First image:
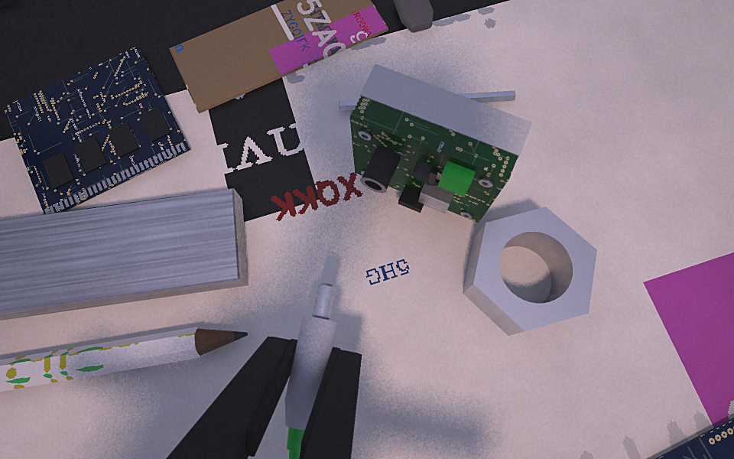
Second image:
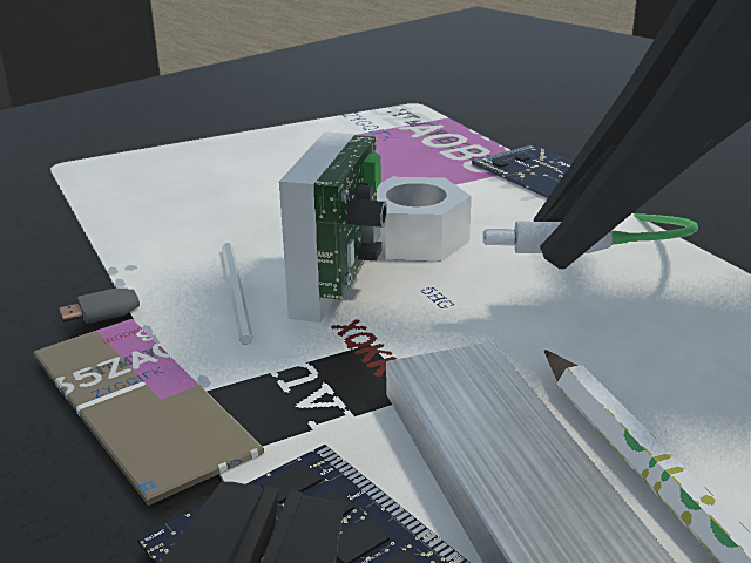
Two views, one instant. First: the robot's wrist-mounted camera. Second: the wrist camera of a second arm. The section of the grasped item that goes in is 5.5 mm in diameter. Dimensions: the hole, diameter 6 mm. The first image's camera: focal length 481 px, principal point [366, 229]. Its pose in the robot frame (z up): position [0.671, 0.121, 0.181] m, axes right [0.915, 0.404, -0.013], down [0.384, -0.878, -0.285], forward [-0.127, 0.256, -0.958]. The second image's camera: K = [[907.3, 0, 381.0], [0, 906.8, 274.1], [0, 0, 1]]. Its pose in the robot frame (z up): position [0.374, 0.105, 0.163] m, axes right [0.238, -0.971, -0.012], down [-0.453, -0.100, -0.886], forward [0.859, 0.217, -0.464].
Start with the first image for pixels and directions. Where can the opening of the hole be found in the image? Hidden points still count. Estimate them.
[373, 185]

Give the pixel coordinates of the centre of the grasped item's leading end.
[327, 284]

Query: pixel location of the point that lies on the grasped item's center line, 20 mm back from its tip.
[313, 349]

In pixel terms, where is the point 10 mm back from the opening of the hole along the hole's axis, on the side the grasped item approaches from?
[360, 212]

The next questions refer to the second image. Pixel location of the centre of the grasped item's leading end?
[483, 237]

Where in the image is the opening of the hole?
[384, 214]

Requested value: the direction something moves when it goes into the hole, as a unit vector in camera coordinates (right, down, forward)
[-0.97, -0.10, 0.22]

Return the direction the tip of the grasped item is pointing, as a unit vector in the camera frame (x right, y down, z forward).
[-1.00, 0.00, 0.01]

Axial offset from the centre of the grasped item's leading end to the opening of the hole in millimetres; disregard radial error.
34 mm

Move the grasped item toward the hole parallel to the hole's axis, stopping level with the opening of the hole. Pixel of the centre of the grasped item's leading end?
[383, 228]

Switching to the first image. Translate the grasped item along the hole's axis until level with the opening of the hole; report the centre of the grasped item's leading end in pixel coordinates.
[371, 190]

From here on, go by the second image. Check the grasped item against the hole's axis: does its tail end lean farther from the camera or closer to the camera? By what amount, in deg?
12° farther

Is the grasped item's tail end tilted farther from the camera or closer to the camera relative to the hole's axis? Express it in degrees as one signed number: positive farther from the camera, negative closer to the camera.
12

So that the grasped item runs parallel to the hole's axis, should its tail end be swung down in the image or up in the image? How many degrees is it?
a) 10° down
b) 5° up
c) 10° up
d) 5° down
d

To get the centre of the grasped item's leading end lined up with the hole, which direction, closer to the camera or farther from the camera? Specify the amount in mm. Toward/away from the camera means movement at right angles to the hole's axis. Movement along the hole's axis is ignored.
2 mm closer

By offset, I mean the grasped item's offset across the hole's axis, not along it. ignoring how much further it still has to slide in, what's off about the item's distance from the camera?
it's too far

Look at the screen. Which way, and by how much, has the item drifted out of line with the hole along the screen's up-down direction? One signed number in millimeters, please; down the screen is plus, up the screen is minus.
+5 mm

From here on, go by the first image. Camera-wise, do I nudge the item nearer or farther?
nearer

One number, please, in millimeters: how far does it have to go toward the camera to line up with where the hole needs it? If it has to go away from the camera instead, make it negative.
+5 mm
